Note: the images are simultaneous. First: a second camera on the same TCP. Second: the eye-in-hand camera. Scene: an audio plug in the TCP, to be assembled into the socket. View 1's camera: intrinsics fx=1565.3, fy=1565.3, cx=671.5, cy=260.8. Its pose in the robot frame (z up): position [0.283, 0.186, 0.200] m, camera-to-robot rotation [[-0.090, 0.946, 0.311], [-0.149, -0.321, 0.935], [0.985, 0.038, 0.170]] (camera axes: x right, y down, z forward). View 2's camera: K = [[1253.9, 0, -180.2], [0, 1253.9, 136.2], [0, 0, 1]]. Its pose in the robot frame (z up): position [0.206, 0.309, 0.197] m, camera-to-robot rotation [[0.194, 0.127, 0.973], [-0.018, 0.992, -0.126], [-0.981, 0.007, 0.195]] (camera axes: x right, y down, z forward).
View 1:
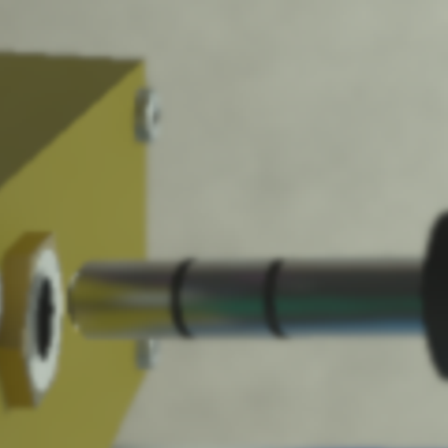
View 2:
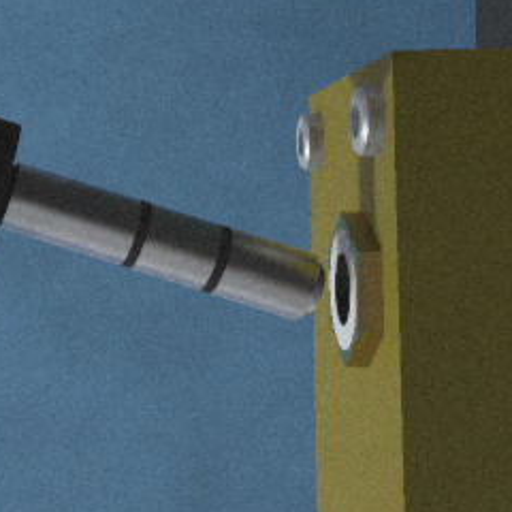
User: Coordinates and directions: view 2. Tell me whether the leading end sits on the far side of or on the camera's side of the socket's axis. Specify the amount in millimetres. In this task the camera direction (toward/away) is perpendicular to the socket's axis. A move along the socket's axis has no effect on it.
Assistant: 1.6 mm to the camera's side

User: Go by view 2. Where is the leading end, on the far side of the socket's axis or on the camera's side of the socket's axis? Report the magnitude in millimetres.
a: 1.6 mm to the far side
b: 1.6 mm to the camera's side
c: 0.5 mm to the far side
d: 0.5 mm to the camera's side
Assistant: b

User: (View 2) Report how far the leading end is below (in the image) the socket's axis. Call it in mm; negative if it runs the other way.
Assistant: 0.1

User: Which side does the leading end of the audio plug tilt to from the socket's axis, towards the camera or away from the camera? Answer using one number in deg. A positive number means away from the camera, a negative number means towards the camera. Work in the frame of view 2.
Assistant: 8.9

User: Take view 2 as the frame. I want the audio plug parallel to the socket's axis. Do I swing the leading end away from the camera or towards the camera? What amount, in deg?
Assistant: 8.9 degrees towards

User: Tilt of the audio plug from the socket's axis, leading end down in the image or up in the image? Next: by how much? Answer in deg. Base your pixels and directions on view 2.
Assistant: 16.8 degrees down

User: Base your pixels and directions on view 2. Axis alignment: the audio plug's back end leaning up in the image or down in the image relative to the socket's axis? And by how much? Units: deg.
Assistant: 16.8 degrees up
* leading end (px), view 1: [81, 300]
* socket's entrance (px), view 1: [44, 319]
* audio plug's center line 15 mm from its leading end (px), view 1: [261, 298]
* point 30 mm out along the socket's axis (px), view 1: [428, 330]
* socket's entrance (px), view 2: [342, 289]
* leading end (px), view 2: [314, 290]
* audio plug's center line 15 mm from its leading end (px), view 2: [155, 240]
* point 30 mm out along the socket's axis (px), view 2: [14, 283]
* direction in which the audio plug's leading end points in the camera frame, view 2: [0.95, 0.30, -0.07]
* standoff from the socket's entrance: 2.8 mm
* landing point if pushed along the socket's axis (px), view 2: [346, 290]
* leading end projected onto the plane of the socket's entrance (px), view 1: [44, 299]
